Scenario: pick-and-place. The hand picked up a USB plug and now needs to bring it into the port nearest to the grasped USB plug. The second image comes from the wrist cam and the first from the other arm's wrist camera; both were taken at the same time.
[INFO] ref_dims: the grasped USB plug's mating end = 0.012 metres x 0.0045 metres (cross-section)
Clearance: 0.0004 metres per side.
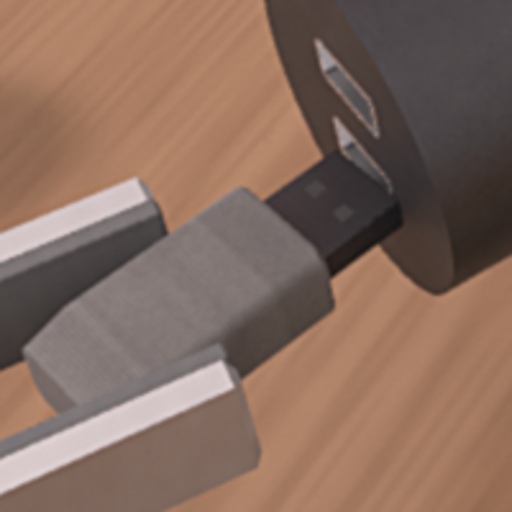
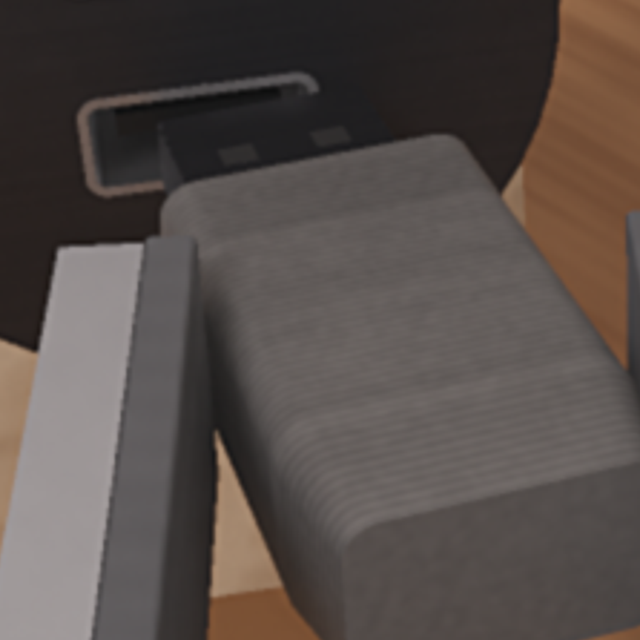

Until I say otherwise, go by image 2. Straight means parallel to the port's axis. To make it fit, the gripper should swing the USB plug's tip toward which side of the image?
Right

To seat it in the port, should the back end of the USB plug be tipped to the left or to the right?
left

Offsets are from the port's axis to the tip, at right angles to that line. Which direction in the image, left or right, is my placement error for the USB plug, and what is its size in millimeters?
Right, 3 mm

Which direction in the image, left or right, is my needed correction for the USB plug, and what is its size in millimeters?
Left, 3 mm

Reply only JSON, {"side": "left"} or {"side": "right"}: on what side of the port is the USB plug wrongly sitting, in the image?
{"side": "right"}
